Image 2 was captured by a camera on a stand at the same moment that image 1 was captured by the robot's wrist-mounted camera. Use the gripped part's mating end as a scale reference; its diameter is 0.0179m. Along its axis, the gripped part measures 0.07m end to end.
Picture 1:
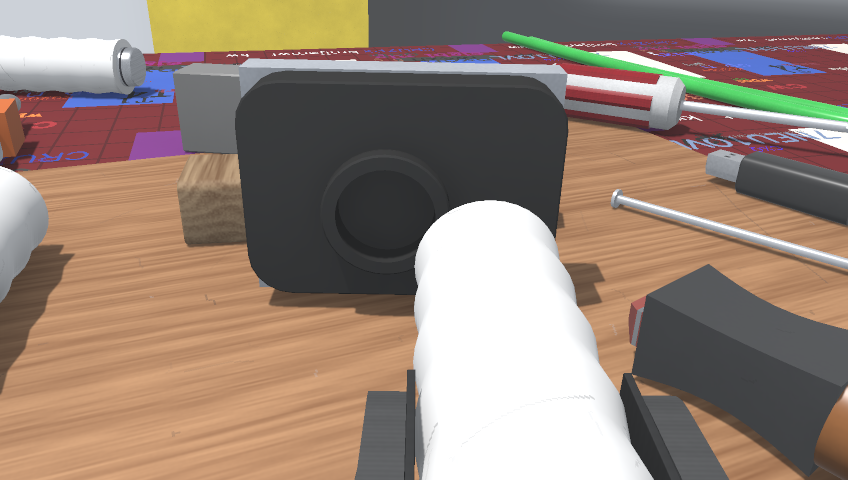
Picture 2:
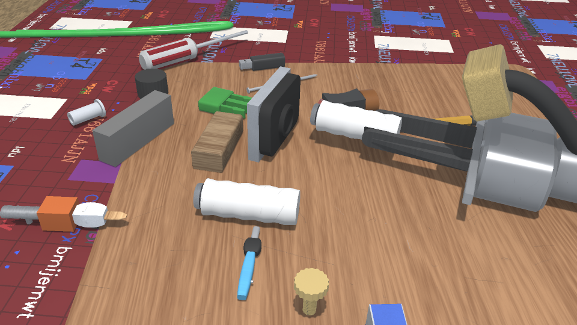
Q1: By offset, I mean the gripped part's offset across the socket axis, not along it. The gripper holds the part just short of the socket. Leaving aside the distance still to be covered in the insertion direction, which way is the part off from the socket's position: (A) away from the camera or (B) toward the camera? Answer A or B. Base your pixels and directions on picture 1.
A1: A

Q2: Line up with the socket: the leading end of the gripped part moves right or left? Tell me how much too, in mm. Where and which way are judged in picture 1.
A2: left, 19 mm

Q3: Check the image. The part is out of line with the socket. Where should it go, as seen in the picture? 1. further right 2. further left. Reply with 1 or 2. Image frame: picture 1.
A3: 2

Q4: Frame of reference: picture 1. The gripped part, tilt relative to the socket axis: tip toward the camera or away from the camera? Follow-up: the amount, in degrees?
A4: 0 degrees
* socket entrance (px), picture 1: (385, 217)
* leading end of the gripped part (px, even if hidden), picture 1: (483, 251)
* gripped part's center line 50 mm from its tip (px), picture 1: (519, 440)
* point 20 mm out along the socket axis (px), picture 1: (379, 263)
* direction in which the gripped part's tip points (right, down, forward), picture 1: [0.00, -0.44, 0.90]
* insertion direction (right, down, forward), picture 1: [0.00, -0.44, 0.90]
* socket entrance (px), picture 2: (289, 121)
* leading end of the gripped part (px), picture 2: (313, 113)
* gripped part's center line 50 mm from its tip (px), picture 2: (373, 126)
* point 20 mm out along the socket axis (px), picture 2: (312, 126)
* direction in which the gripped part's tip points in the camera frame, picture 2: [-0.93, -0.23, 0.27]
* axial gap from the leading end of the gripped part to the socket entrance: 14 mm
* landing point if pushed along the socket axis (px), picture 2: (297, 110)
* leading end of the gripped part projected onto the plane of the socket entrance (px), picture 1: (477, 220)
